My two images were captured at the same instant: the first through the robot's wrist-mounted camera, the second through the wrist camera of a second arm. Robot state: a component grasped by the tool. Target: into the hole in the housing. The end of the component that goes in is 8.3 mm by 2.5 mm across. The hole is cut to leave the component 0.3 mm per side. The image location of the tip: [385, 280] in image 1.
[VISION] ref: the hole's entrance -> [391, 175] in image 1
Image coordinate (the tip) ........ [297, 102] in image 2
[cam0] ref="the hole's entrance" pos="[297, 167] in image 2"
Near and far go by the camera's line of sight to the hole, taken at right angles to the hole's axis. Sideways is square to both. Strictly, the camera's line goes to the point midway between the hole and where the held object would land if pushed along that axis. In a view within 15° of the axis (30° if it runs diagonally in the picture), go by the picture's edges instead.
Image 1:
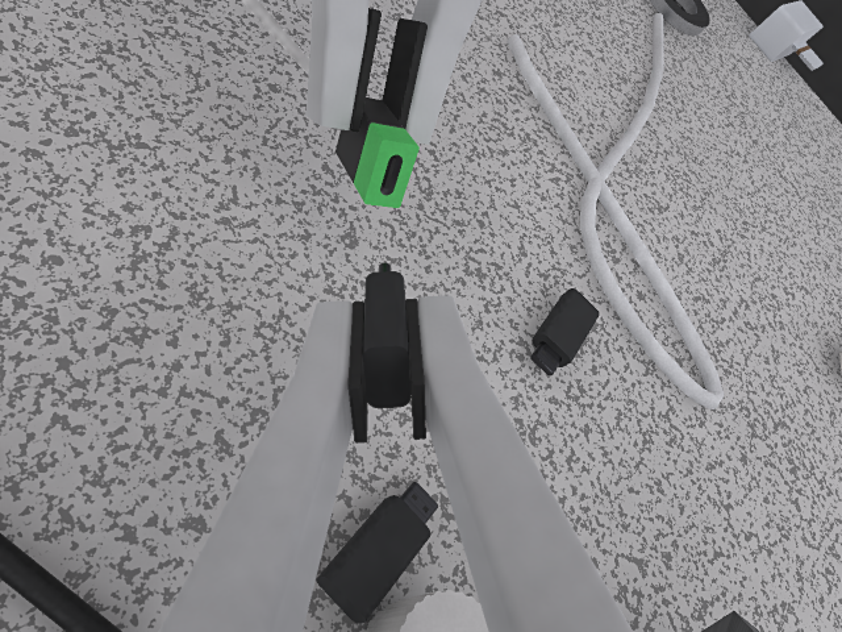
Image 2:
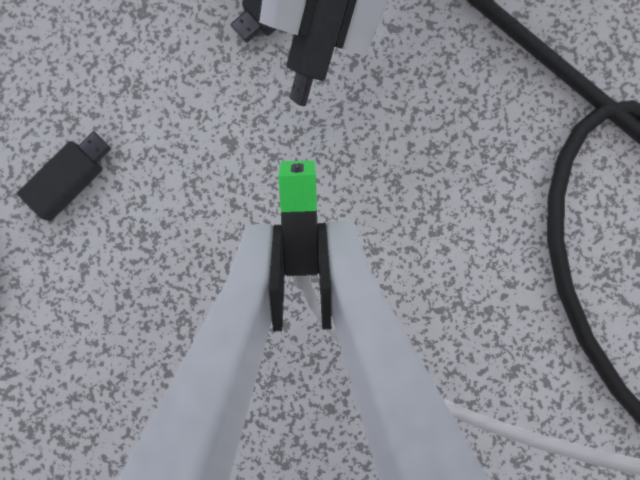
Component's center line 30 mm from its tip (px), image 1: [387, 376]
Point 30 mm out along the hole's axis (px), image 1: [447, 259]
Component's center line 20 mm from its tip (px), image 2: [320, 17]
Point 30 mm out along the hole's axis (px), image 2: [290, 22]
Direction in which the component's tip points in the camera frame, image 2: [-0.28, 0.88, 0.38]
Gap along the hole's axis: 12.3 mm
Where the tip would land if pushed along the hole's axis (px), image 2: [299, 151]
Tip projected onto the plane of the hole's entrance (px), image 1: [368, 246]

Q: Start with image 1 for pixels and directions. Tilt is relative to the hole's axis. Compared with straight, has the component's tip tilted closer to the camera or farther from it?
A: Farther from the camera.

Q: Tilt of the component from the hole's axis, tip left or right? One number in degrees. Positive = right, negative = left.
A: 12

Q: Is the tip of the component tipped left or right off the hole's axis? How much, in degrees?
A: Right, 12°

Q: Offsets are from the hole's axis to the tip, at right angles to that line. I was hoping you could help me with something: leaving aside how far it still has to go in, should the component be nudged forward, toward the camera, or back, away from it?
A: forward

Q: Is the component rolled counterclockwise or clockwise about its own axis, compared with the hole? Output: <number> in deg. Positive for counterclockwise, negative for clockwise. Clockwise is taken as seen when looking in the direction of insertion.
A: 19

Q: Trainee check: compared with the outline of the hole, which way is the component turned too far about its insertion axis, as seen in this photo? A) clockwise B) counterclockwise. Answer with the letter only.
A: B

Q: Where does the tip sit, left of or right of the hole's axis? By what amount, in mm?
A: Left, 11.5 mm
